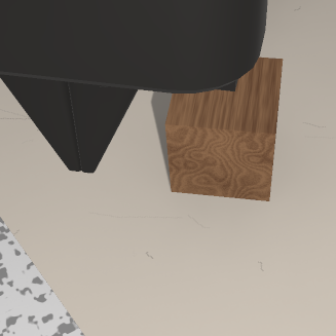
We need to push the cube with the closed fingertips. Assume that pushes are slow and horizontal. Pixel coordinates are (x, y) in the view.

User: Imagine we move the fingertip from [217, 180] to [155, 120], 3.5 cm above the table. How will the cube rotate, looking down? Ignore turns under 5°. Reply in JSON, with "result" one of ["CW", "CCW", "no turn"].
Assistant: {"result": "CW"}
